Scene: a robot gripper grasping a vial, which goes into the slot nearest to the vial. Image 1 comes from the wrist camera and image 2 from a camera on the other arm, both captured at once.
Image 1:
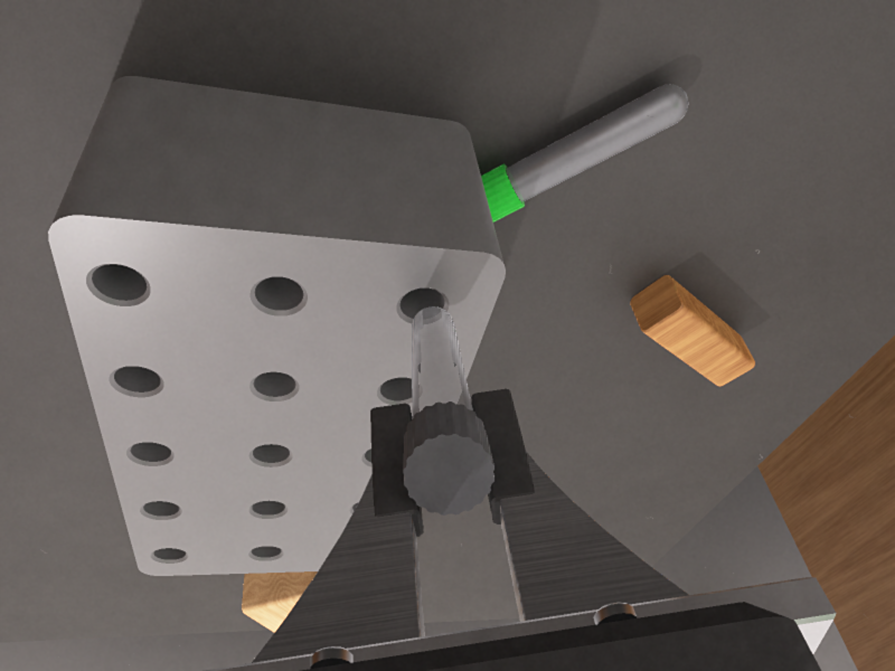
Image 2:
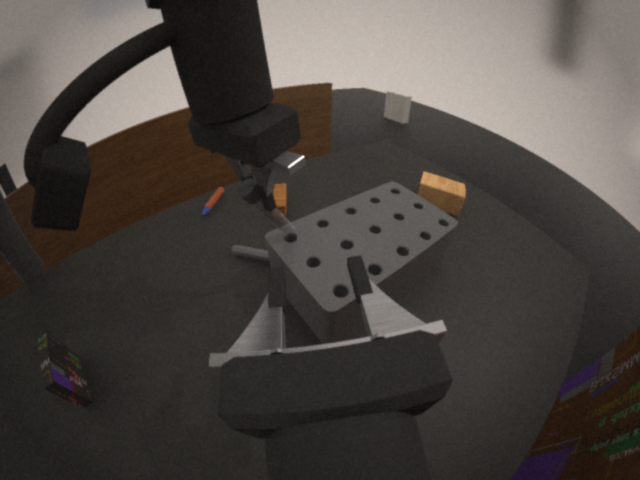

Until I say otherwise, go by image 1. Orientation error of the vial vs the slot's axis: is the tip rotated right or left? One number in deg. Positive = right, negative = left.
+1

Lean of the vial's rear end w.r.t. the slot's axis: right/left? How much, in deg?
1° left

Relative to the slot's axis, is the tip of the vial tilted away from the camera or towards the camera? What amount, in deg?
30° away

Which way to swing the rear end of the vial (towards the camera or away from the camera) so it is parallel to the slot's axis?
away

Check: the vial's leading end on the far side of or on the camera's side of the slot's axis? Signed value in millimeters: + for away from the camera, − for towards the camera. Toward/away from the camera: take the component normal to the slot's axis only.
+1.5

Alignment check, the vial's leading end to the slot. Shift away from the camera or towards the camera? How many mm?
1.5 mm towards

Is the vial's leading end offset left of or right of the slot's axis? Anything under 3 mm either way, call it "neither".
neither
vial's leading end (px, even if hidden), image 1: (433, 326)
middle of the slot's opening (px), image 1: (422, 306)
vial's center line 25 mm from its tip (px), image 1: (436, 357)
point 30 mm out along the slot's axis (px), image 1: (434, 394)
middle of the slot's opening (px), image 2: (290, 237)
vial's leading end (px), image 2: (289, 230)
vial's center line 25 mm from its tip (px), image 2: (278, 219)
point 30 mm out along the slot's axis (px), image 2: (288, 212)
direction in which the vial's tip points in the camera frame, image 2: [0.29, 0.35, 0.89]
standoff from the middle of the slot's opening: 6.3 mm
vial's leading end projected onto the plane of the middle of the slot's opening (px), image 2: (290, 235)
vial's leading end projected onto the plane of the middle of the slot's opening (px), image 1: (430, 309)
